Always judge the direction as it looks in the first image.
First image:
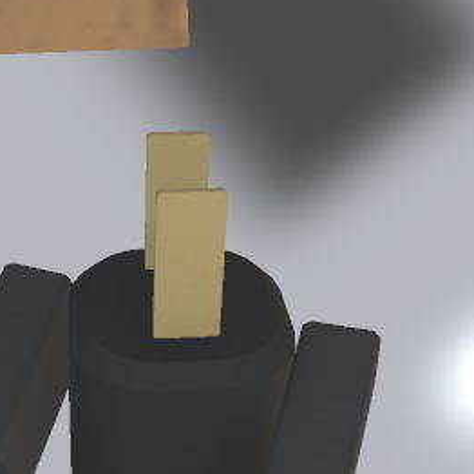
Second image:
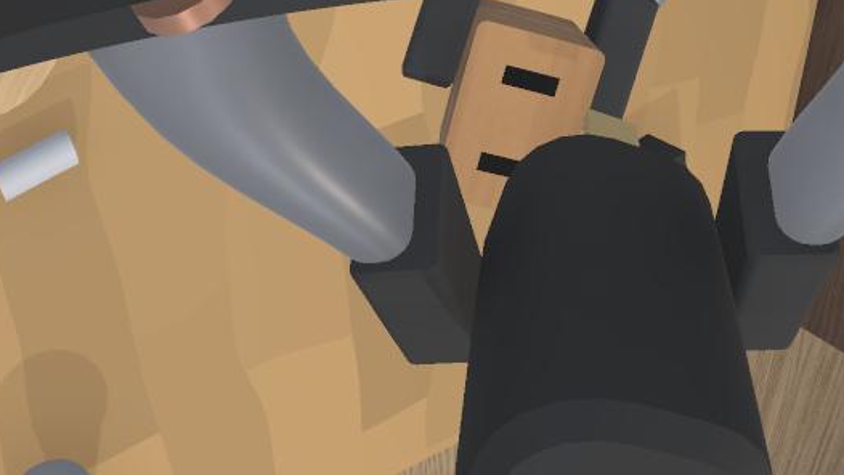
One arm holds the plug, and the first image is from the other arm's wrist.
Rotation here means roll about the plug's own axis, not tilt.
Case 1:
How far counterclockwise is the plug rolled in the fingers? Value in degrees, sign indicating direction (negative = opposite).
+23
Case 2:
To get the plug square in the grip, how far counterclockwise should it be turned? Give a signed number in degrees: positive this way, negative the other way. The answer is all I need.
-23
